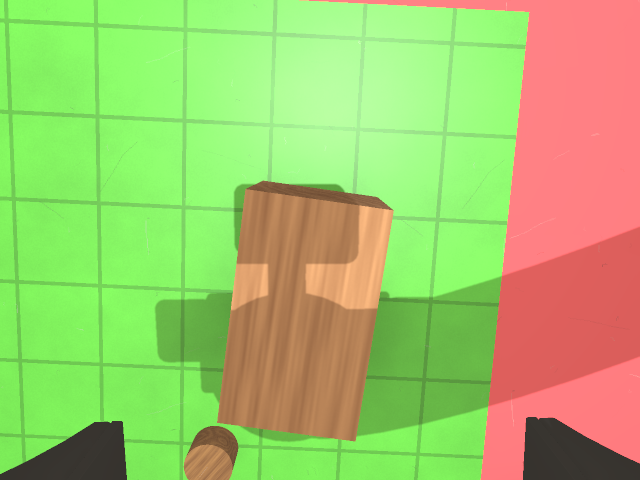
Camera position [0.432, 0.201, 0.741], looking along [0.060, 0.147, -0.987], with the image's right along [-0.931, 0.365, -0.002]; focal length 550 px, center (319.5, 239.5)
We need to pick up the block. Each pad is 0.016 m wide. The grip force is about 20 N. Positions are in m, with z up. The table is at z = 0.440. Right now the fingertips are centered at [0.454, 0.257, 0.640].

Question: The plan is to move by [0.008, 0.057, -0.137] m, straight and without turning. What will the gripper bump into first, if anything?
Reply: The block

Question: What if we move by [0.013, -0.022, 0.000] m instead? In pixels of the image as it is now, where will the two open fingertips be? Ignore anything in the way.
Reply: [19, 384] and [425, 381]

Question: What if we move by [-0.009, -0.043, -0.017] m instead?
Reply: [111, 229] and [473, 226]

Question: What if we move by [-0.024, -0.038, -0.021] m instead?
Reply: [185, 226] and [538, 222]

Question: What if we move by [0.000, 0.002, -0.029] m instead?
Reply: [169, 400] and [483, 397]
